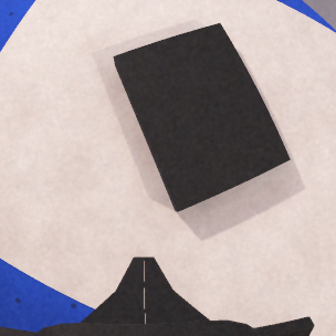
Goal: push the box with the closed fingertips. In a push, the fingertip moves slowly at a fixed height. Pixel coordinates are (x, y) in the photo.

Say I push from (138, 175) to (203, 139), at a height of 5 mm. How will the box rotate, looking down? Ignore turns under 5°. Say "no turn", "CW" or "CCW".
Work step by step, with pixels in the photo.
In the photo, it goes mostly right.
The center of mass is at (201, 109).
The push's line passes below the center of mass.
Pushing right, below the center of mass, turns it counterclockwise.
Answer: CCW
